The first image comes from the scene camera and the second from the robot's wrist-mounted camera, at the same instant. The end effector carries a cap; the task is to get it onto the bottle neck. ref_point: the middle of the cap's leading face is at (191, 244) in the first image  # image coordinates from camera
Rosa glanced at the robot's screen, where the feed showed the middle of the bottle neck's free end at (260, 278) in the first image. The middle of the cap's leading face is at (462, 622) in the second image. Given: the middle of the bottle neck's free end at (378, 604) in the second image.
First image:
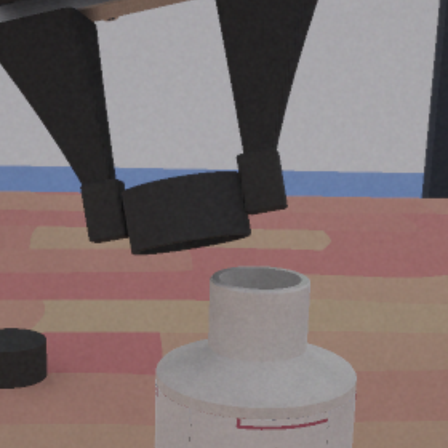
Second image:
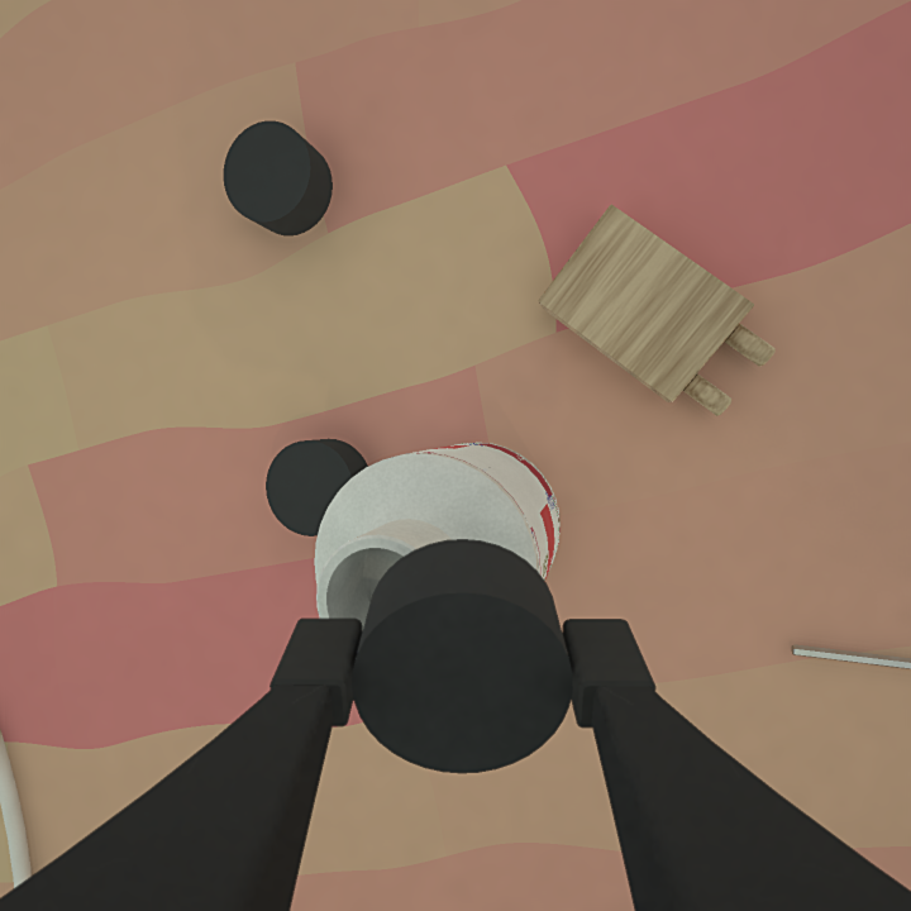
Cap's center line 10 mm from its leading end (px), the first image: (185, 206)
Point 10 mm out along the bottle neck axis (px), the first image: (262, 240)
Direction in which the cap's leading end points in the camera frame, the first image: [0.16, 0.99, 0.03]
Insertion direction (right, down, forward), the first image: [-0.03, 0.94, 0.33]
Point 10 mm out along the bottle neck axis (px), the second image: (356, 621)
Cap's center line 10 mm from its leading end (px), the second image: (462, 661)
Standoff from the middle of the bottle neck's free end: 7.9 mm
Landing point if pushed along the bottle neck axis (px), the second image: (472, 607)
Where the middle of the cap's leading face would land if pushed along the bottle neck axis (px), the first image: (191, 274)
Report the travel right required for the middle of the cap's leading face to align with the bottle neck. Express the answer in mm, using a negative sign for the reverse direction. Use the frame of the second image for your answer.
-18.2
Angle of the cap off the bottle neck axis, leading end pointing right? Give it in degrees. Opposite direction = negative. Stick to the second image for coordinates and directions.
-13.4
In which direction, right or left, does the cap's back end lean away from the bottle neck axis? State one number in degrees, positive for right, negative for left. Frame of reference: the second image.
13.4
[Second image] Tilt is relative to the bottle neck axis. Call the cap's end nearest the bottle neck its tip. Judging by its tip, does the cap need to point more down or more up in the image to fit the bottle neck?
down
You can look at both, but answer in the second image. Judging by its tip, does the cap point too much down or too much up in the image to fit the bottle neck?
up
